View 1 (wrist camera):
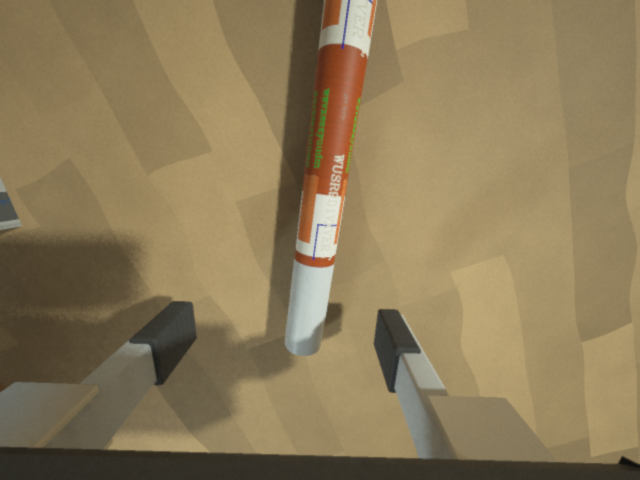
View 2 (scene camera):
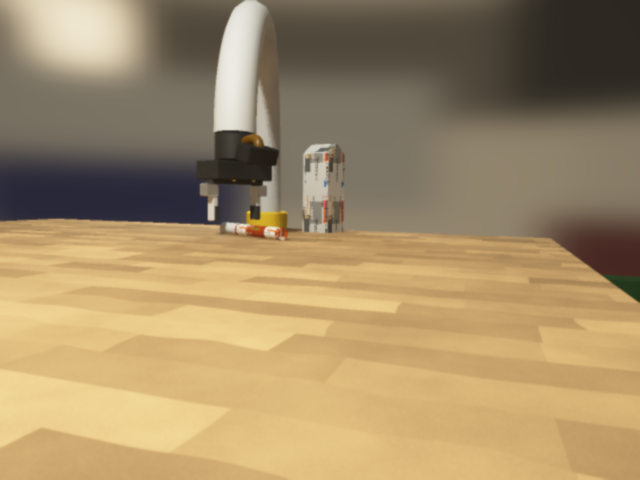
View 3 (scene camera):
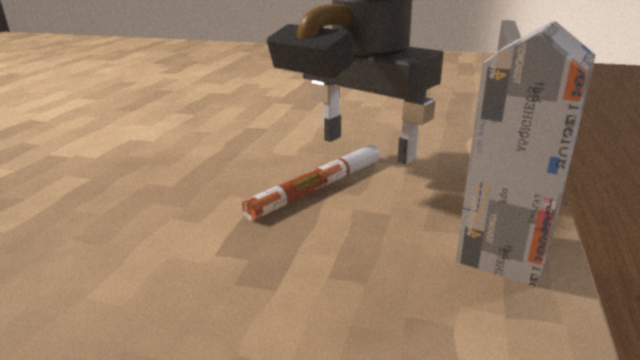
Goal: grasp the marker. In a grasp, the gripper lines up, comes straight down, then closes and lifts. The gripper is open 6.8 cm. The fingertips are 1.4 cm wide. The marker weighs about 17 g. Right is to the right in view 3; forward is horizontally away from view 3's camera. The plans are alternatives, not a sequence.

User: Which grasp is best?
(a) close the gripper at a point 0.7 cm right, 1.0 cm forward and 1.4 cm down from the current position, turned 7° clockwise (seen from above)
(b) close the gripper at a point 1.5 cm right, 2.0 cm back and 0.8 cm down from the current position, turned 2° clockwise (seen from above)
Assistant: (a)
